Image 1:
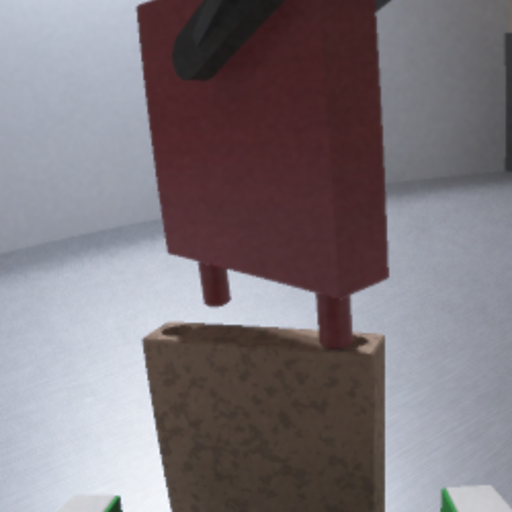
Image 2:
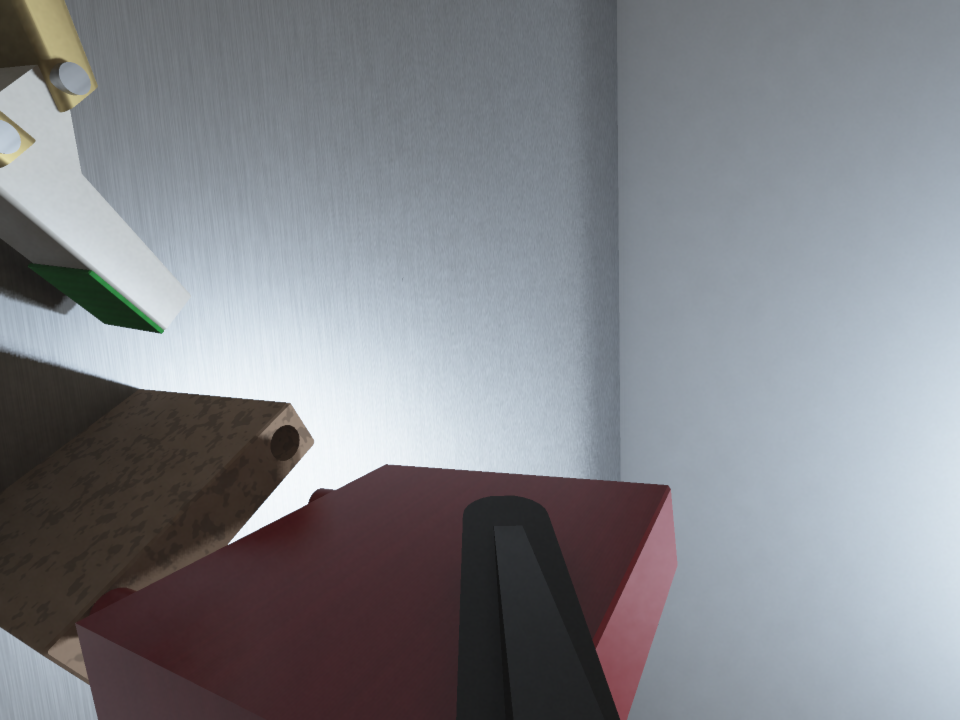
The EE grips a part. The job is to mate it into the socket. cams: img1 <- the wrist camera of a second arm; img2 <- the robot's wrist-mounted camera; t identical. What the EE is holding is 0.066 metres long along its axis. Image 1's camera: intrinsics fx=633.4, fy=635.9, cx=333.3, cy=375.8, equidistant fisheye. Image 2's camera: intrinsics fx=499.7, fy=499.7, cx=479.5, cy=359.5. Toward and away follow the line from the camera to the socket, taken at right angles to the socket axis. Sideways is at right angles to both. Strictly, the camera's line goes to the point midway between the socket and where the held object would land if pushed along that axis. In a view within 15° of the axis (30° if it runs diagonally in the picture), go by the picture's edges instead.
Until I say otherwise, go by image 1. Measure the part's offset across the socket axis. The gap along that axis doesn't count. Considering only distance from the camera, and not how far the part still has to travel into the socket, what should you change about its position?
Move it closer to the camera
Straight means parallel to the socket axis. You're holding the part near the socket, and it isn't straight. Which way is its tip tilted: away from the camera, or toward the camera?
away
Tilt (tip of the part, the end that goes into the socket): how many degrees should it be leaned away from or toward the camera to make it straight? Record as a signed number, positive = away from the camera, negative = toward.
-4.4°
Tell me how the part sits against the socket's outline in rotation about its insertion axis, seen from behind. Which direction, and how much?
Clockwise, 28.0 degrees
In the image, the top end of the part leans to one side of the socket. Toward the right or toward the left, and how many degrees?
Toward the left, 2.5°
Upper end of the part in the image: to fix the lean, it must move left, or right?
right
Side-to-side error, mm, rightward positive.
2.6 mm
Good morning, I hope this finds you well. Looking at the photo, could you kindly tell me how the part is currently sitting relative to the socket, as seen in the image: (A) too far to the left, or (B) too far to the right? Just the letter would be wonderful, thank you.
B
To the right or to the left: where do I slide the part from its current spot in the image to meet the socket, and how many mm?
To the left, 2.6 mm
